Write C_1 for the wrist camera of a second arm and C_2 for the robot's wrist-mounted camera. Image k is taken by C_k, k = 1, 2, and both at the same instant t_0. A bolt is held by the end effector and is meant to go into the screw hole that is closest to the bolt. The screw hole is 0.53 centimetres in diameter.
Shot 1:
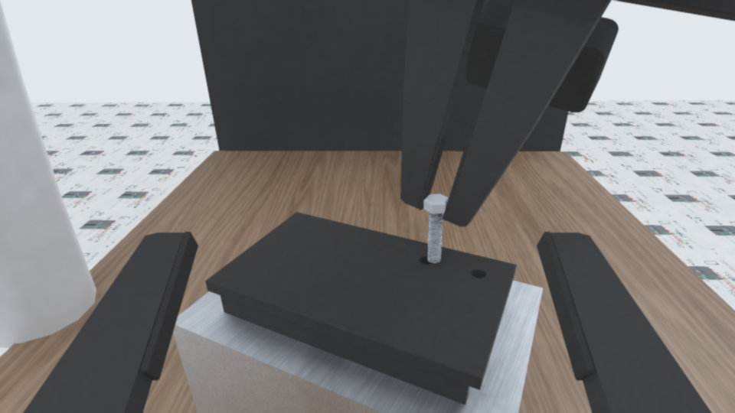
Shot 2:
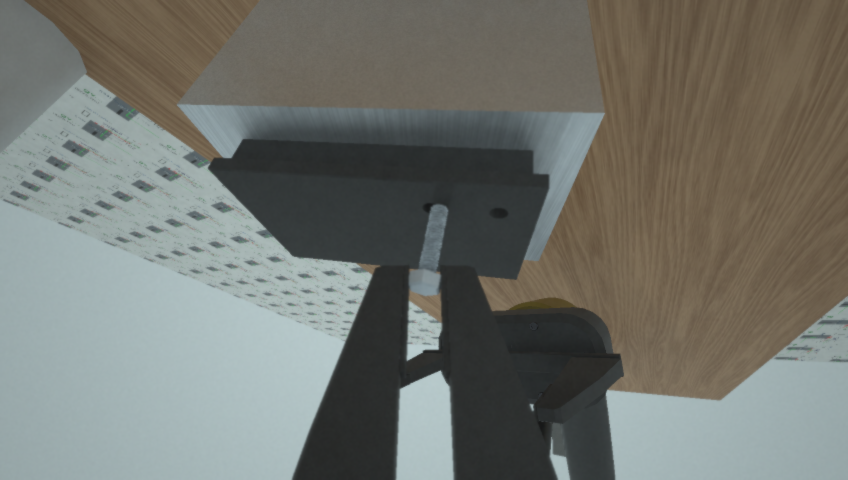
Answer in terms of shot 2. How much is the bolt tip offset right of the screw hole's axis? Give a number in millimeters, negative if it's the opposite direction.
2

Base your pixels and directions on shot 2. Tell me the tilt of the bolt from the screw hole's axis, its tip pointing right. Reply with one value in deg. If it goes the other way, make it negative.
1

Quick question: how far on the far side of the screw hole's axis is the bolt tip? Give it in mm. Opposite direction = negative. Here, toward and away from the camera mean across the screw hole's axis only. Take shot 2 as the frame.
-1
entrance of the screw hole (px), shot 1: [426, 260]
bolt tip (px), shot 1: [434, 259]
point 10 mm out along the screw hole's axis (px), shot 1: [427, 237]
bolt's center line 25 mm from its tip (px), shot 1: [436, 199]
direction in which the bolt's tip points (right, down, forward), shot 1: [0.03, 0.89, 0.45]
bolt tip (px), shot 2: [439, 209]
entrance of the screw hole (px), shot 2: [431, 208]
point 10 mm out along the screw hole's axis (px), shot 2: [425, 237]
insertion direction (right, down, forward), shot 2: [0.16, -0.86, 0.48]
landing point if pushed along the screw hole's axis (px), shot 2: [439, 207]
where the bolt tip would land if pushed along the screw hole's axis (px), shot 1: [434, 260]
